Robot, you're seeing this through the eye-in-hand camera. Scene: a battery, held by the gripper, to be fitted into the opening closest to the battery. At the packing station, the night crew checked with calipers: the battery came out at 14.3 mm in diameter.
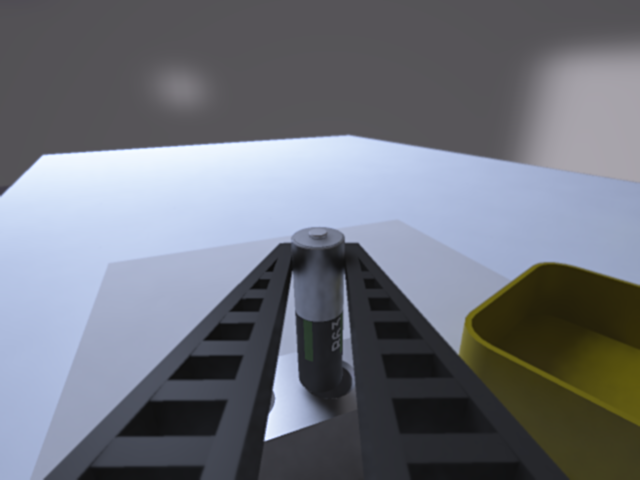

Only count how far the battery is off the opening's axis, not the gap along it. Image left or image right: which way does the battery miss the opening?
Image left

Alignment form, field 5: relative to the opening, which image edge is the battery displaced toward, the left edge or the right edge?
Left edge

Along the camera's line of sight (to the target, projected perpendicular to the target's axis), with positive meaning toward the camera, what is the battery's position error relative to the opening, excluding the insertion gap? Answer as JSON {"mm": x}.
{"mm": 1.6}

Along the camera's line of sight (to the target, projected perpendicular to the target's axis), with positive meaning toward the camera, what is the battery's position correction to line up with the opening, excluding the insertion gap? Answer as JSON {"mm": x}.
{"mm": -1.6}

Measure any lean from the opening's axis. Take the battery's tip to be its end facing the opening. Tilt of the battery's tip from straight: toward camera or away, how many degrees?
Away, 3°

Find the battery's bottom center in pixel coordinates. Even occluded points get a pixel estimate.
(320, 375)

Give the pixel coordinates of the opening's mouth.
(329, 376)

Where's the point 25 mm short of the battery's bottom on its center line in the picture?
(319, 313)

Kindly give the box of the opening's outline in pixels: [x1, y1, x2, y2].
[306, 360, 352, 395]

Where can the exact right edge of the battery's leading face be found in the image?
(342, 375)

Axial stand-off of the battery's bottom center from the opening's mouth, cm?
0.22 cm

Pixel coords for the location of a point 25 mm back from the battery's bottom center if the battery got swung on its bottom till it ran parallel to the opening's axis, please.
(319, 310)

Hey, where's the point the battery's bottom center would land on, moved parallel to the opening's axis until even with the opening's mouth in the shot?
(320, 380)

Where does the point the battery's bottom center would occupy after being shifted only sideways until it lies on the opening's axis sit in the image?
(329, 371)

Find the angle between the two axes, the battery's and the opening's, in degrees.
3
